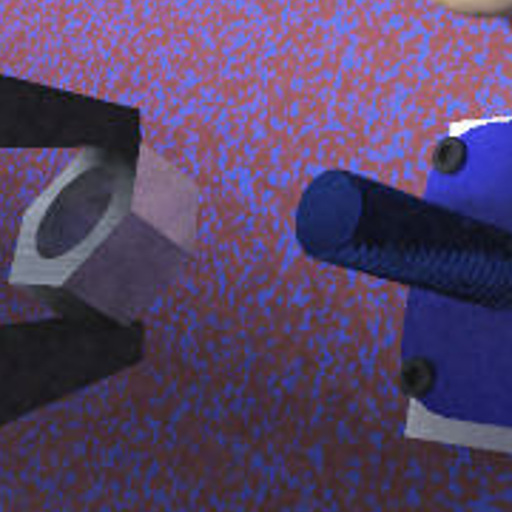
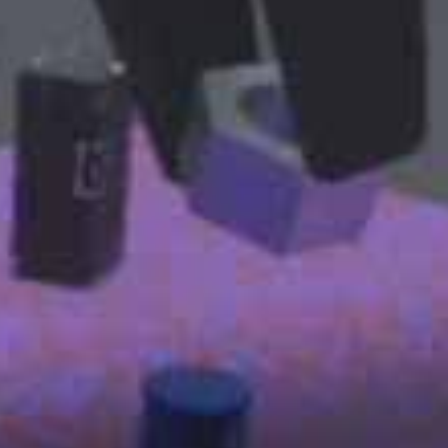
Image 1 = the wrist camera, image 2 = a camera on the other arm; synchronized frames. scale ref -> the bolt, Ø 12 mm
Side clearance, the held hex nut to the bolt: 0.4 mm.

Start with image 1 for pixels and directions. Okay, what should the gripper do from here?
Tilt the held hex nut's tail end 18° toward the bottom of the picture, pivoting on its leading end. Move the held hex nut 0.011 m toward the top of the picture and 0.013 m to the near side. Then guide it straight on.
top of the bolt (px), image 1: (324,212)
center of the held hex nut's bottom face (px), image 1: (138,255)
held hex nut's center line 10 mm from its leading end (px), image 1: (76,212)
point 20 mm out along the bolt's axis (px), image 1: (195,169)
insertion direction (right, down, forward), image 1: [0.65, 0.27, 0.71]
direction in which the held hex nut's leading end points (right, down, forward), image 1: [0.55, 0.55, 0.62]
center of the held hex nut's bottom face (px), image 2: (267,199)
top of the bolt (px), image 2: (197,383)
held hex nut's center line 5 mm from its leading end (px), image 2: (281,159)
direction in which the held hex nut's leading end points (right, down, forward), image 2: [-0.24, 0.68, 0.69]
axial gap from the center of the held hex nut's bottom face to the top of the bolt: 0.015 m
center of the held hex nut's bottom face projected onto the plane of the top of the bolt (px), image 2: (251,333)
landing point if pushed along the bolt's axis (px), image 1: (236,280)
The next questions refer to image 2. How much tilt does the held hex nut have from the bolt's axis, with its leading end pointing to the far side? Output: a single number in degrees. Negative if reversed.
15
